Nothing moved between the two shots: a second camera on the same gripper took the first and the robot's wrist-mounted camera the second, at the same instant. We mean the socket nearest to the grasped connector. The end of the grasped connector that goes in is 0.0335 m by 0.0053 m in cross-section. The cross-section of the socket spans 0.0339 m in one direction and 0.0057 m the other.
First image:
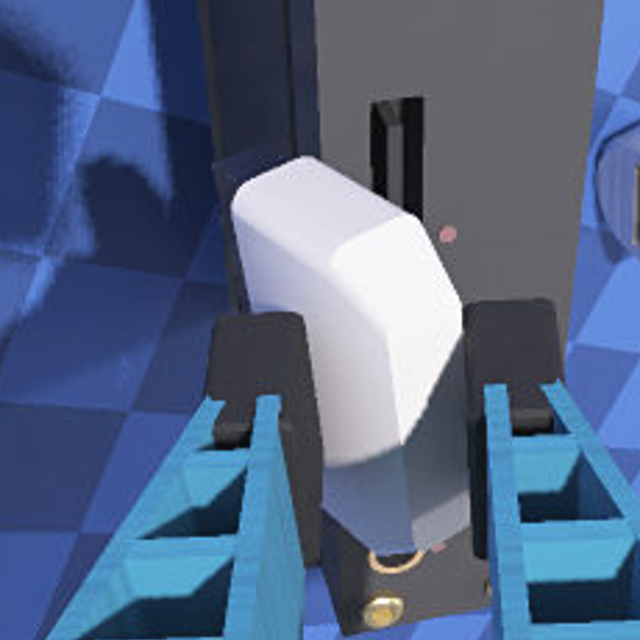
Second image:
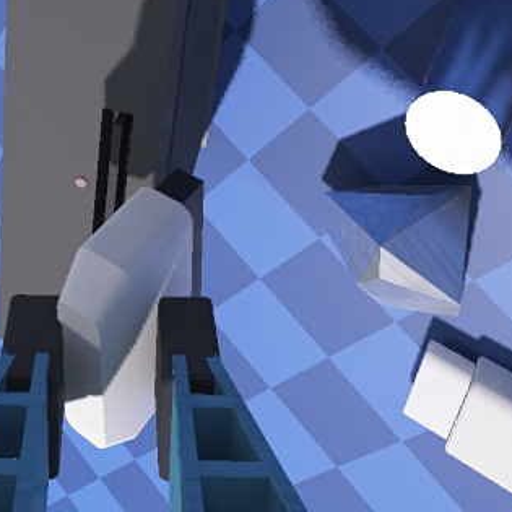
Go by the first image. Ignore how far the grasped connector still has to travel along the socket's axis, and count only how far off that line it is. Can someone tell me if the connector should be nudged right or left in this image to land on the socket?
It should be nudged right.
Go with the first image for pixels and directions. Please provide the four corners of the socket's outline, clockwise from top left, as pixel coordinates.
(369, 102), (424, 95), (420, 357), (373, 365)
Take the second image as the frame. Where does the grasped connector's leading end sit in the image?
(189, 250)
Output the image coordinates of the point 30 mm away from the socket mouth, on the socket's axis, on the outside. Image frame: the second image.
(55, 320)
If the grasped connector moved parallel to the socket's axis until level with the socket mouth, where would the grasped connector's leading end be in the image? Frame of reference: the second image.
(198, 216)
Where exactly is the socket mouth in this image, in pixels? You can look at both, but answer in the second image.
(110, 188)
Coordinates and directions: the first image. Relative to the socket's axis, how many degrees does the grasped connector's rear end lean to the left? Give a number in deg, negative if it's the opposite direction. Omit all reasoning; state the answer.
-23
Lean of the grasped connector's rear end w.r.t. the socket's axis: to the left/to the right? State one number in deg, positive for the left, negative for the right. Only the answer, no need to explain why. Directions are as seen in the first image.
-23
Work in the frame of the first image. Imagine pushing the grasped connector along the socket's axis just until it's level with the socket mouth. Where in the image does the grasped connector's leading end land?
(248, 254)
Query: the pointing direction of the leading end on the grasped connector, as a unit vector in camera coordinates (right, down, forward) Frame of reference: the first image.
[-0.60, -0.47, 0.65]
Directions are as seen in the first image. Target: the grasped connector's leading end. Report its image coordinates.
(263, 301)
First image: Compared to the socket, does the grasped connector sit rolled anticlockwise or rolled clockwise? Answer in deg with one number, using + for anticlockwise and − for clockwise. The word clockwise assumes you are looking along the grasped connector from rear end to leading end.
4
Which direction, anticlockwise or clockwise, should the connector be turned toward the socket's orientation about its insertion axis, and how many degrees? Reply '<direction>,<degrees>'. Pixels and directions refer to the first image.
clockwise,4
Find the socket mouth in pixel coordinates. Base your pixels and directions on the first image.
(397, 240)
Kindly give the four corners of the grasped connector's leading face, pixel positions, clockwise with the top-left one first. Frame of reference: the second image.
(176, 166), (204, 180), (200, 328), (175, 313)
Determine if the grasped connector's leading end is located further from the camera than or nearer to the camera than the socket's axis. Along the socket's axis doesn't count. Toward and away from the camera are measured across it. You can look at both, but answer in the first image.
Nearer
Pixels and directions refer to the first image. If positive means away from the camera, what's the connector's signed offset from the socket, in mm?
-5.6 mm
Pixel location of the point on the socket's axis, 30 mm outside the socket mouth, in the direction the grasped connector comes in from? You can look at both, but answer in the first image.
(481, 417)
